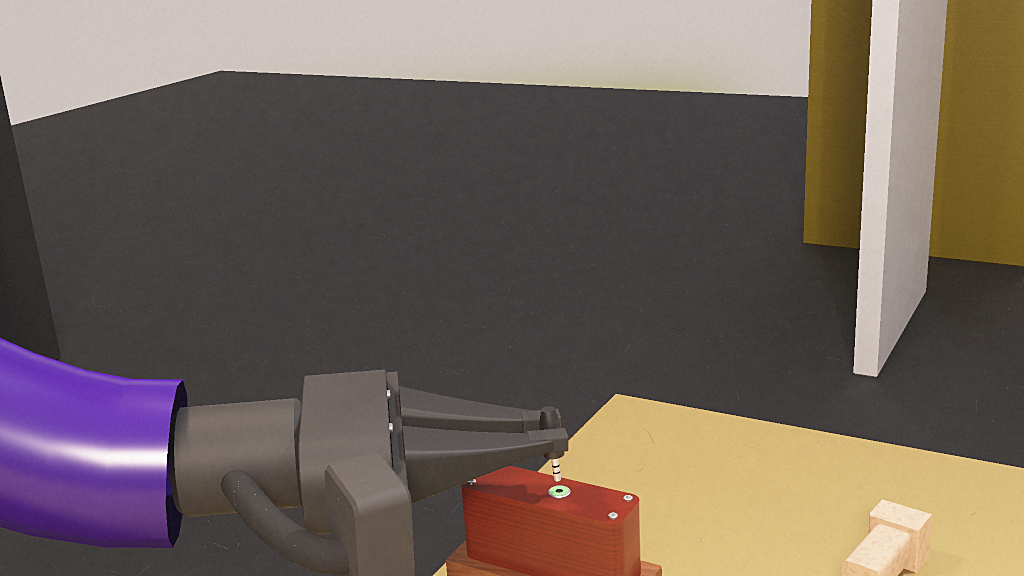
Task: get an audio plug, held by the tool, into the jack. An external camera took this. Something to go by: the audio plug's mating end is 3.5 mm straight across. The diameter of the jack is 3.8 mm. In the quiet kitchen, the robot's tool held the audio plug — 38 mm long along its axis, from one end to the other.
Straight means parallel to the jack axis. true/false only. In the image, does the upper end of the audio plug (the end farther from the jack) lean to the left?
true

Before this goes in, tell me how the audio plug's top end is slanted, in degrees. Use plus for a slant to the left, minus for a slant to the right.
+5°

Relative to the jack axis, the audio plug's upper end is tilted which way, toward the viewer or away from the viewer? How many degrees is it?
away, 2°

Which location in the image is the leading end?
(557, 480)

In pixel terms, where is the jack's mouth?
(559, 490)

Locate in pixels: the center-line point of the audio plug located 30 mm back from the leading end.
(550, 424)

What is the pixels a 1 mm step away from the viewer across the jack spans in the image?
1.1

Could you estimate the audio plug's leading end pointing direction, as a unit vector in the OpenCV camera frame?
[0.14, 0.94, 0.32]

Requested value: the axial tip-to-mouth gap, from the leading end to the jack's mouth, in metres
0.006 m

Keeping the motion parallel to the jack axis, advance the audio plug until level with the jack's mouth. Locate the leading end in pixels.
(558, 491)
